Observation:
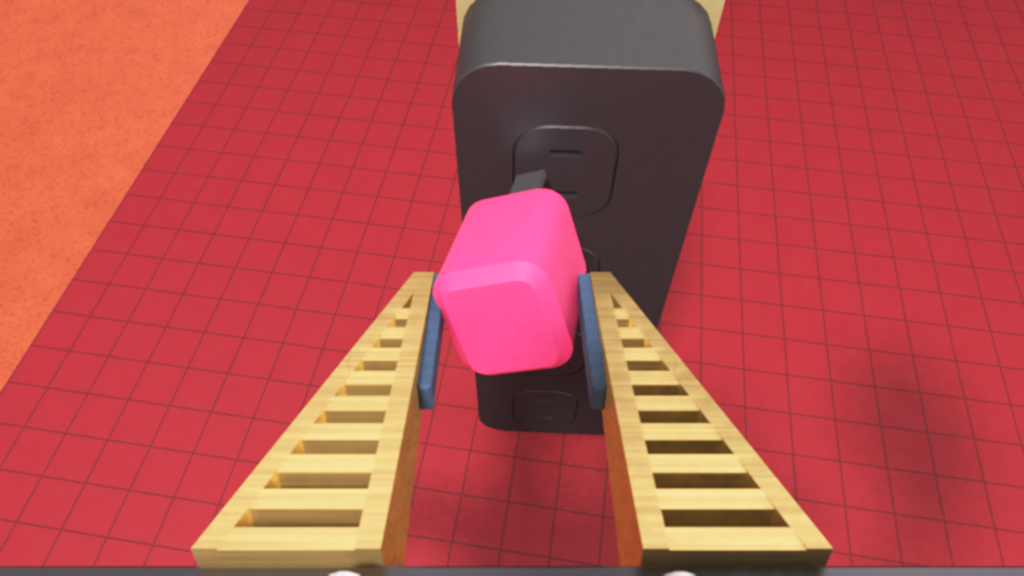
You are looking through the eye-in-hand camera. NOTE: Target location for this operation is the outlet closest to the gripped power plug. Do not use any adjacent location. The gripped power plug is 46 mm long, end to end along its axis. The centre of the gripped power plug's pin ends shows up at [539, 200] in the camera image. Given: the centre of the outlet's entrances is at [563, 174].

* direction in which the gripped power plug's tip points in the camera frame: [0.17, -0.57, 0.80]
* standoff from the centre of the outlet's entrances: 5.5 mm
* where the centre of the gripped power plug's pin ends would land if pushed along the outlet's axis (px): [540, 182]
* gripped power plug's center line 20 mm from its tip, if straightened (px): [537, 272]
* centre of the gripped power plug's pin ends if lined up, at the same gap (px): [563, 192]

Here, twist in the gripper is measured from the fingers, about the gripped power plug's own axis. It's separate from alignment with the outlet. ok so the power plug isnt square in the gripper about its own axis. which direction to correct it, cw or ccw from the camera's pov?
cw

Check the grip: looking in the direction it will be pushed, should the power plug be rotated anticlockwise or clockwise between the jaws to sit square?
It should be rotated clockwise between the jaws.

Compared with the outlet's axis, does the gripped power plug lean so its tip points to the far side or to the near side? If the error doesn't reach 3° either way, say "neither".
far side

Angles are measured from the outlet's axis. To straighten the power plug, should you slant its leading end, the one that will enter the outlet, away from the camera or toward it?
toward

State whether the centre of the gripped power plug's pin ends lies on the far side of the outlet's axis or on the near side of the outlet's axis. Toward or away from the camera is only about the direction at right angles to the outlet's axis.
far side

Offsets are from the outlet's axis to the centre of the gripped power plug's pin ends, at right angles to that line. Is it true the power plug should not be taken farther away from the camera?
Yes

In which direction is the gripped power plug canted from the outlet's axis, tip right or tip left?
right

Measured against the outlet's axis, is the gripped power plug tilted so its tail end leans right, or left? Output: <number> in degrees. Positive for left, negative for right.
7

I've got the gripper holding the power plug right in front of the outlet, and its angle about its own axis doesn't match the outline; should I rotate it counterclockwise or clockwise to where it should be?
Rotate it 20° clockwise.
